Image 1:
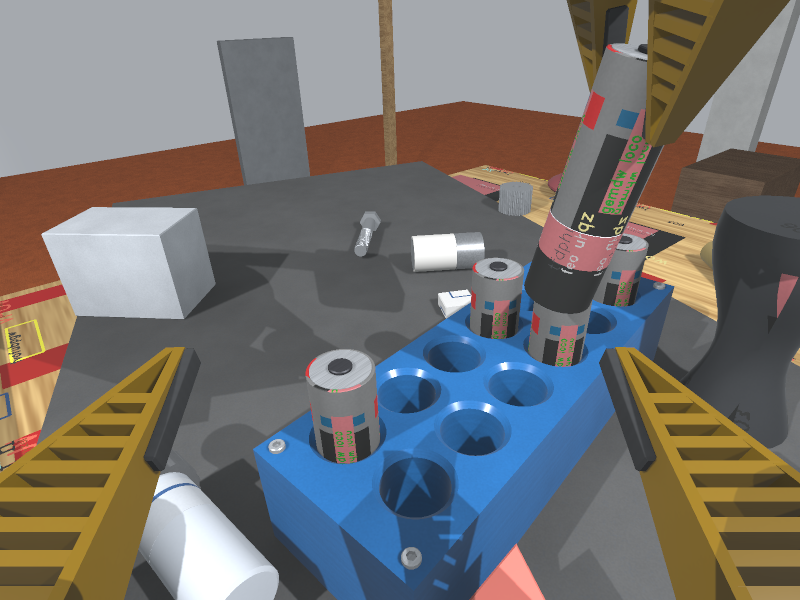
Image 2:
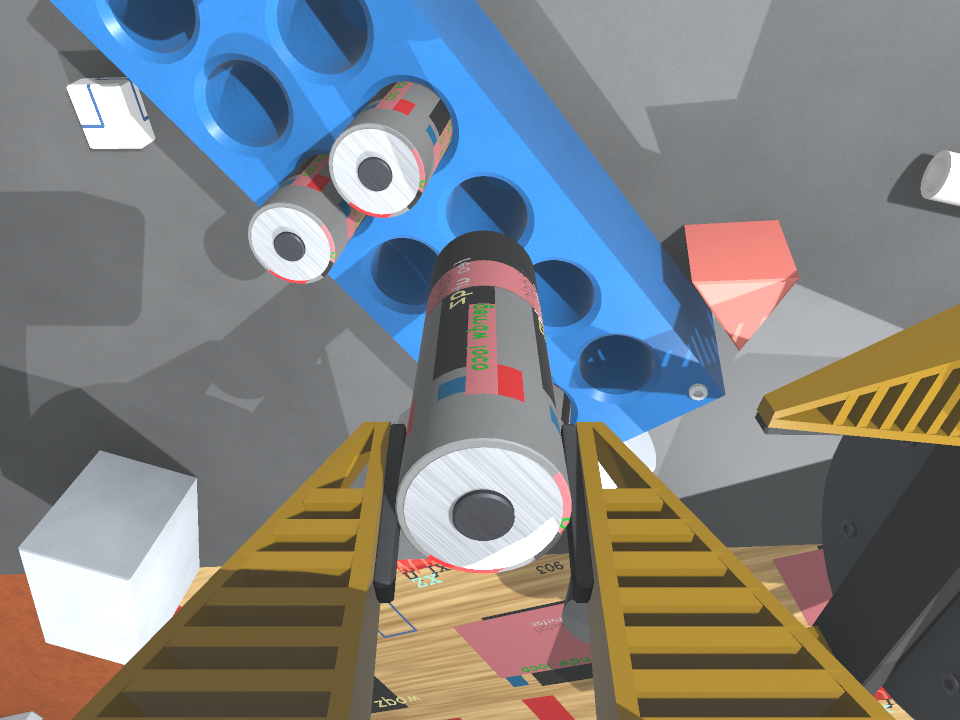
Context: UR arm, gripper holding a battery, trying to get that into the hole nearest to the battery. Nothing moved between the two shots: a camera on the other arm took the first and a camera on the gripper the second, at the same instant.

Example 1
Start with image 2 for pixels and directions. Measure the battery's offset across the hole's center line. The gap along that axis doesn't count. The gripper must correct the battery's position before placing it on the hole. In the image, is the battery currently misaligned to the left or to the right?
To the right

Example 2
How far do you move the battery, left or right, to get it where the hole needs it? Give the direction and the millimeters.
4.1 mm left

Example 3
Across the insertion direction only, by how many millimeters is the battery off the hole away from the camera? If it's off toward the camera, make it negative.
-8.2 mm

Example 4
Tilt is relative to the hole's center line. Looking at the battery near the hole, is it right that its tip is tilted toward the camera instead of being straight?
No

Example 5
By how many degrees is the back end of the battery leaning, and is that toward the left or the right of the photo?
7°, toward the right.

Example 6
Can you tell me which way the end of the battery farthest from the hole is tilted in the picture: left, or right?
Right

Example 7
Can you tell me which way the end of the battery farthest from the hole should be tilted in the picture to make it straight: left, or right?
Left
